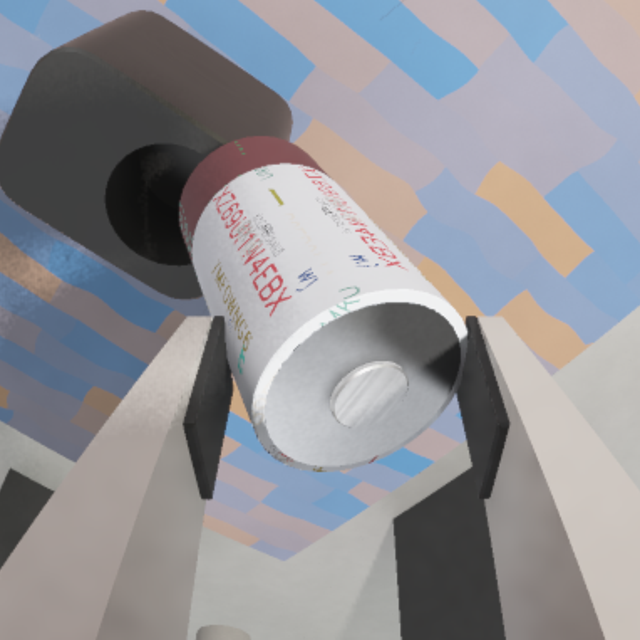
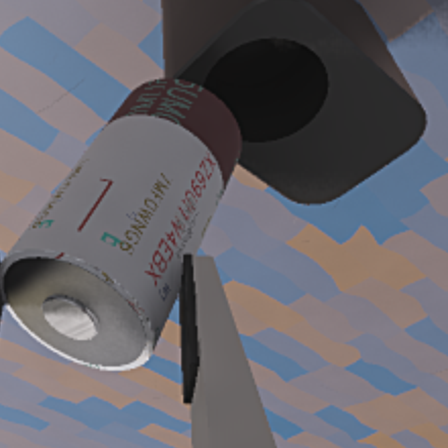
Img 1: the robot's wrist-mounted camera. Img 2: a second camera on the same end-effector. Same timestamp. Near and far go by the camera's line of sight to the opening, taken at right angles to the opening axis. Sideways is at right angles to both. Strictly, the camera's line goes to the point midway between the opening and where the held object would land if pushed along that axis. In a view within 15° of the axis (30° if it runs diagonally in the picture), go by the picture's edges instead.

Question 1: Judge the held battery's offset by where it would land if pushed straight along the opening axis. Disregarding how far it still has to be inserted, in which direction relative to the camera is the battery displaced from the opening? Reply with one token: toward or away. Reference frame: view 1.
toward
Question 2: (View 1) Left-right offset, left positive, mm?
-18.2 mm
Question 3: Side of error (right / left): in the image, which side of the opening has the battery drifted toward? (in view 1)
Right
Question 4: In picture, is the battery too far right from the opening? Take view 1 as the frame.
Yes
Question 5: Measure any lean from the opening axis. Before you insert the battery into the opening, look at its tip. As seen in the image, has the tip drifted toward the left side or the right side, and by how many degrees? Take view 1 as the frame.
The left side, 19 degrees
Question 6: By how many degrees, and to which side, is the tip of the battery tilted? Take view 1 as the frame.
19° to the left
